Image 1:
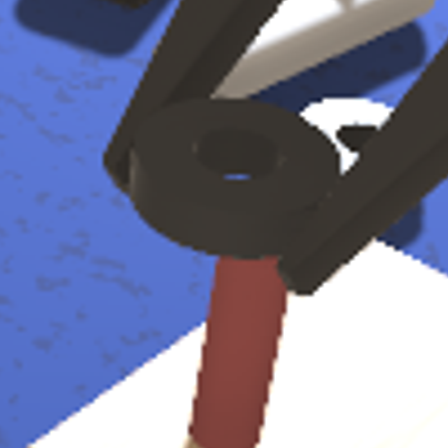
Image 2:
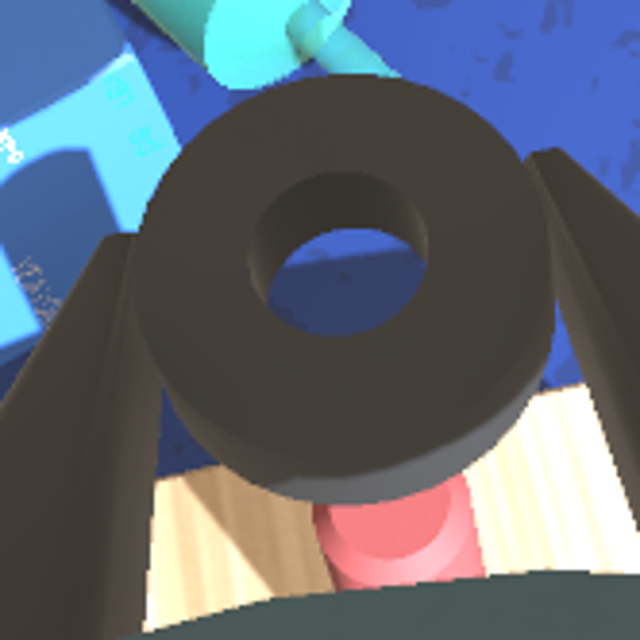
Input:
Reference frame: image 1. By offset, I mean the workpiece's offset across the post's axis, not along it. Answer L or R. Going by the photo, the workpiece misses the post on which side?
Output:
L
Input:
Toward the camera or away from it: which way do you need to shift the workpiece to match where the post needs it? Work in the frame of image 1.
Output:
Away
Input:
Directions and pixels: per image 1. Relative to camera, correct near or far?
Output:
Far
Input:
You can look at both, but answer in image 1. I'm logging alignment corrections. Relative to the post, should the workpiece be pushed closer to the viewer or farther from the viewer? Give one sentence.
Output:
It should be pushed farther from the viewer.
